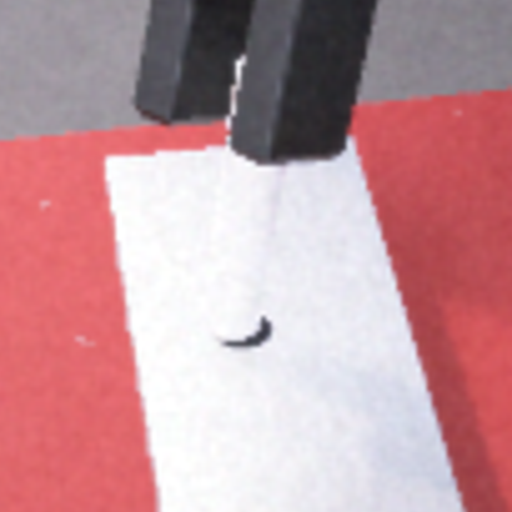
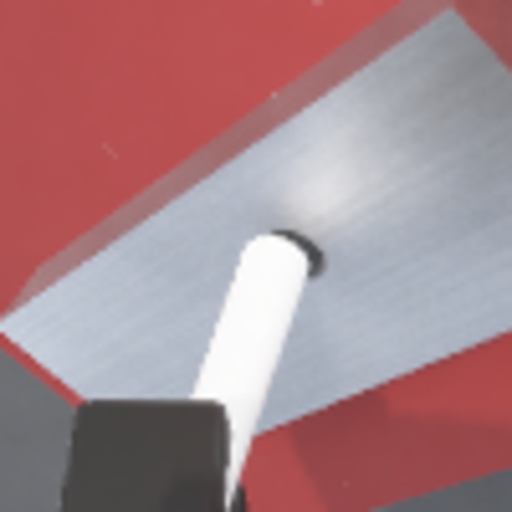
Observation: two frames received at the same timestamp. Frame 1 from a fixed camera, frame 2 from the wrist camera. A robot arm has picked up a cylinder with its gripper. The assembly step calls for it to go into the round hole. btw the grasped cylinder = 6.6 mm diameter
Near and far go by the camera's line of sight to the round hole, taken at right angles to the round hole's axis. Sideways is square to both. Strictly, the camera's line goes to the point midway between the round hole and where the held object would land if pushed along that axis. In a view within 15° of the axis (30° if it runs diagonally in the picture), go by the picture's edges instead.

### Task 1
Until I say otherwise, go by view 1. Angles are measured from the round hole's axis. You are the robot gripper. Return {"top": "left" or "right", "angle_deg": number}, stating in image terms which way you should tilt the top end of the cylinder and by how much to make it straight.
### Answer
{"top": "left", "angle_deg": 12}
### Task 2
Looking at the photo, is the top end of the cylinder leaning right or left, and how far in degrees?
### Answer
Right, 12°
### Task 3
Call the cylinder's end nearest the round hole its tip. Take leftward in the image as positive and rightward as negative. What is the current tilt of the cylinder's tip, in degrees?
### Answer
12°
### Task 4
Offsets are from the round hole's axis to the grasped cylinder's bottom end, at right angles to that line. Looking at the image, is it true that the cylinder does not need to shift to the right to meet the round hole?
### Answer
No
